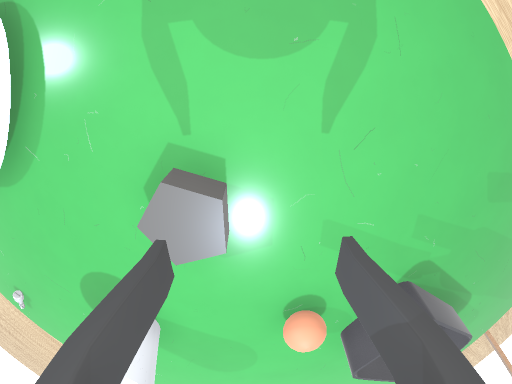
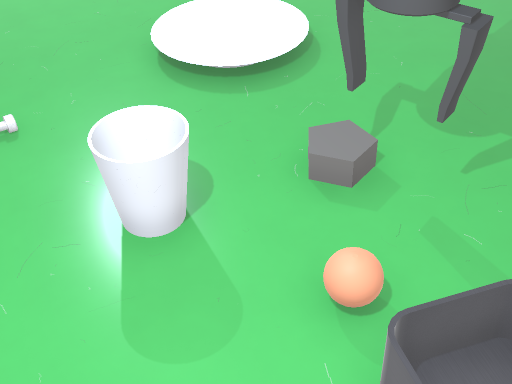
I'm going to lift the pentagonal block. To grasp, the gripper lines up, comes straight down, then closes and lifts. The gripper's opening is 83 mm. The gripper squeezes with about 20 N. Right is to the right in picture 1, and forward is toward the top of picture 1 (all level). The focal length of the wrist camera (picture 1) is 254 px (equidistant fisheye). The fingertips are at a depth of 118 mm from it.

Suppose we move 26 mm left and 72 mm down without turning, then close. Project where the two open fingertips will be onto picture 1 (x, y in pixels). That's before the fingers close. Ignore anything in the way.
[164, 198] and [275, 197]

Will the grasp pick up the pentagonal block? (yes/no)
no
